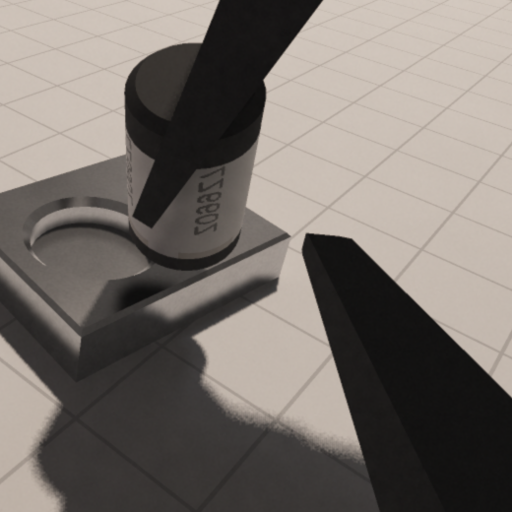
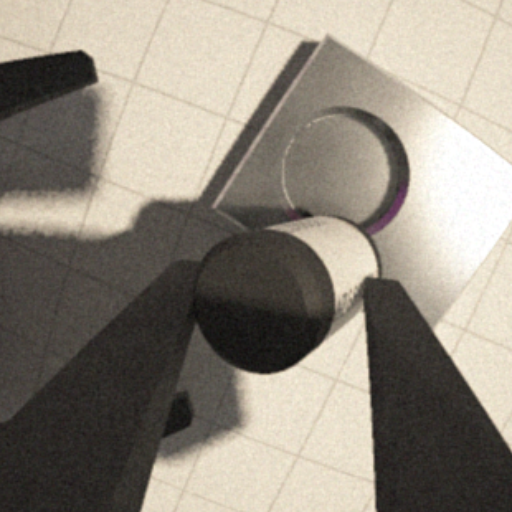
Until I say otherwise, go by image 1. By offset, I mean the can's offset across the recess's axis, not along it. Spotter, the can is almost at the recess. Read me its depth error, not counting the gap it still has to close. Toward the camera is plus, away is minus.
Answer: +6 mm
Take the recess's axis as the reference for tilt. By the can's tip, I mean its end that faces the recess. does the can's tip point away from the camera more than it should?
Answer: yes
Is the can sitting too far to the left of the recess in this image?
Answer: No
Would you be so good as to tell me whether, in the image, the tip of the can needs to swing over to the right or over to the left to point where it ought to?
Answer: It needs to swing 6° over to the left.
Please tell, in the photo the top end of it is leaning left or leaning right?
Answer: left
